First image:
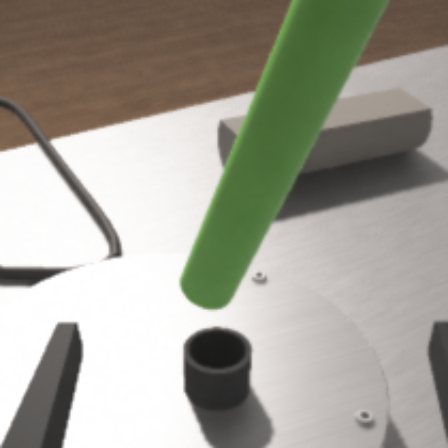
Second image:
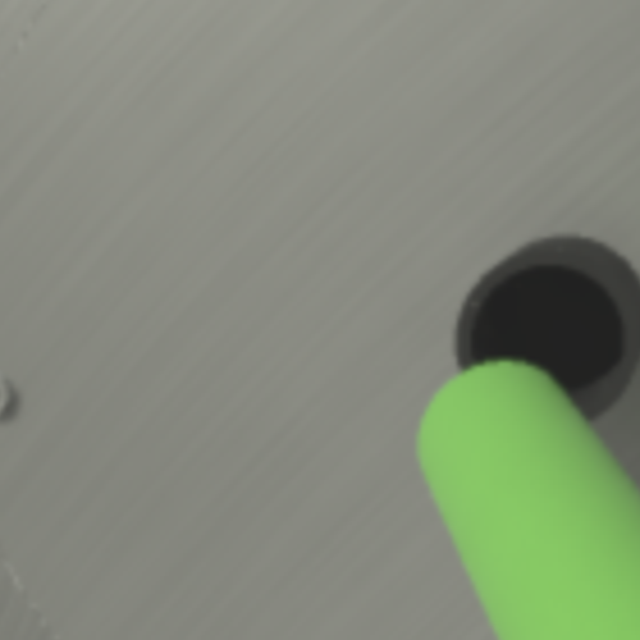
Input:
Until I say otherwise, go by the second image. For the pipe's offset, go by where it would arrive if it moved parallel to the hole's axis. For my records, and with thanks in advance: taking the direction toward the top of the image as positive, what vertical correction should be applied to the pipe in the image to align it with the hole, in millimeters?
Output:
+4.9 mm
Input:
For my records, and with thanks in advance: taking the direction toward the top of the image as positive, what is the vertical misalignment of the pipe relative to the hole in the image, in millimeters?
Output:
-4.9 mm
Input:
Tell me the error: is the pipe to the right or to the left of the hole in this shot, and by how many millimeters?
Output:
To the left, 2.0 millimeters
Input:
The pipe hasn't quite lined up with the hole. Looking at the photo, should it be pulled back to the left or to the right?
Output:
It should be pulled back to the right.
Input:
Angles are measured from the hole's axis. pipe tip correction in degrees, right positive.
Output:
19
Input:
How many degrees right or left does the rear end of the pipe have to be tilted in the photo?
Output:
19° left.
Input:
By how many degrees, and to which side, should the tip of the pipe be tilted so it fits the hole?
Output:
19° to the right
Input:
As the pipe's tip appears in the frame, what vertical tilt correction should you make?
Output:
Tip tilted down
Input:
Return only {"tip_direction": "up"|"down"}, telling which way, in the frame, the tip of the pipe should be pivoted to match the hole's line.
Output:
{"tip_direction": "down"}
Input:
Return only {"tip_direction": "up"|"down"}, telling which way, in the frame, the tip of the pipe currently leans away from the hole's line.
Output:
{"tip_direction": "up"}
